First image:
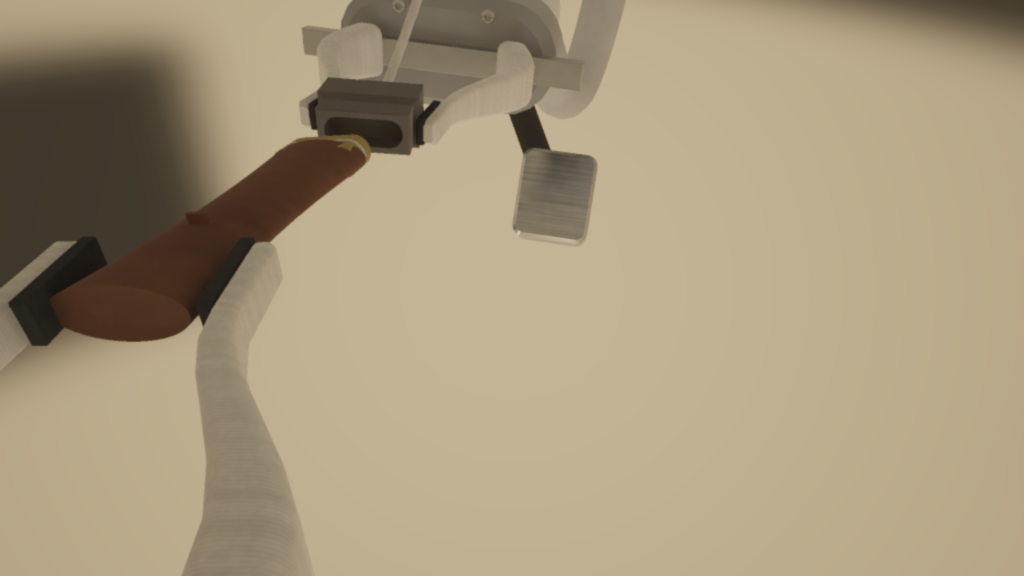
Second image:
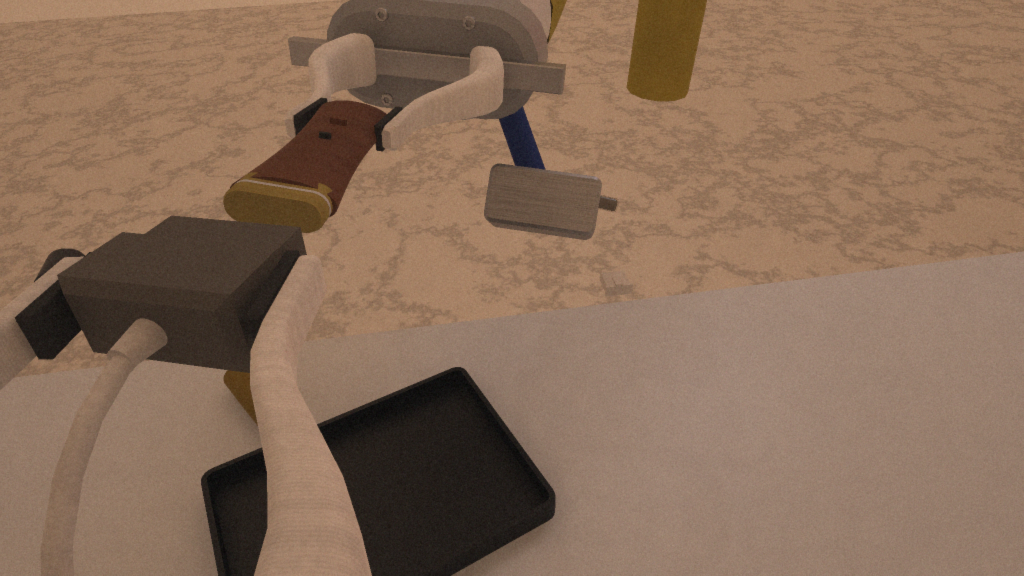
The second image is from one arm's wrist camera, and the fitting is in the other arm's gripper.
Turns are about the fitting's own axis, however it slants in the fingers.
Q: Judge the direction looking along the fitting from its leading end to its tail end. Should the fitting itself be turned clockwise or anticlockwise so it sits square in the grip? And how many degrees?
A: anticlockwise, 6.5 degrees

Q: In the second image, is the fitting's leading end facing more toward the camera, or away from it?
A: toward

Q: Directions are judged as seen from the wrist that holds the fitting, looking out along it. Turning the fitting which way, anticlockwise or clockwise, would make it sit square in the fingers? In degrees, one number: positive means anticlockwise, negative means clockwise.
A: -6.5

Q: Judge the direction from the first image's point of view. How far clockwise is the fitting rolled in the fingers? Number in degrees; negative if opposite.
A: -6.5

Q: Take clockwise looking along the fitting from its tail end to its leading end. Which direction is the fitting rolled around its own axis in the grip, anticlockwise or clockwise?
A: anticlockwise
